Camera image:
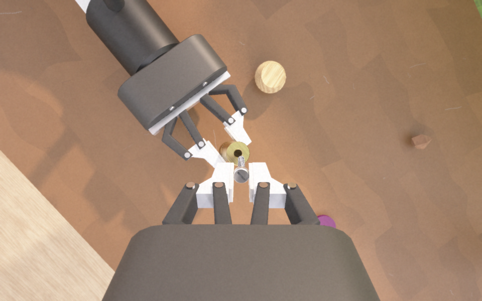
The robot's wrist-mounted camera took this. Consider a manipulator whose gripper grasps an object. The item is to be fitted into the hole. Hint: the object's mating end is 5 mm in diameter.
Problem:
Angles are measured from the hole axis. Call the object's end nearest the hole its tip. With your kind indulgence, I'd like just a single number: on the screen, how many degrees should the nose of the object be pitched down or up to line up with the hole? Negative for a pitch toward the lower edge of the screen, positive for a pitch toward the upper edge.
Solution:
-11.1°
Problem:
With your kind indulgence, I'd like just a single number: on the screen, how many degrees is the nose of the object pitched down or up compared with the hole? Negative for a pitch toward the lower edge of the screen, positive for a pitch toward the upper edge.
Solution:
+11.1°
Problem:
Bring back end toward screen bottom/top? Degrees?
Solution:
Toward screen top, 11.1°
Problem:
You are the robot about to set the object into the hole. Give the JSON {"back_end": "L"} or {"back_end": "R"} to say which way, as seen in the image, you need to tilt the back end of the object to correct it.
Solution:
{"back_end": "R"}
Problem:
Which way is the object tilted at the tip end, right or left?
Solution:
Right
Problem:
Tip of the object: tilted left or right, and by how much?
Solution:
Right by 14.0°
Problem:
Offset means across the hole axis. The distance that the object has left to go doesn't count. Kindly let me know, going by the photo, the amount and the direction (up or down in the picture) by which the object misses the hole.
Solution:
Down, 3.6 mm
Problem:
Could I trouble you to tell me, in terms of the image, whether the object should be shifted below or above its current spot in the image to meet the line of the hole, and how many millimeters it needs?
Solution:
Above, 3.6 mm
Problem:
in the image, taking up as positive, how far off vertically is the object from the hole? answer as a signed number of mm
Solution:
-3.6 mm
